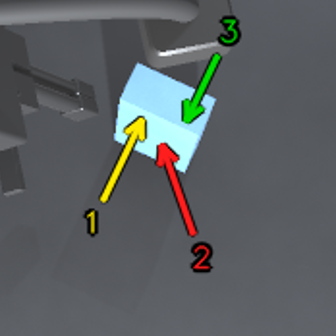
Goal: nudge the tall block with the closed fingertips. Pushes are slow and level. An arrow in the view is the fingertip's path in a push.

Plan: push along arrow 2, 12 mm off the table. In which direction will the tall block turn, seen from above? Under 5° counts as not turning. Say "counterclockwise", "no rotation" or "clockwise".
counterclockwise
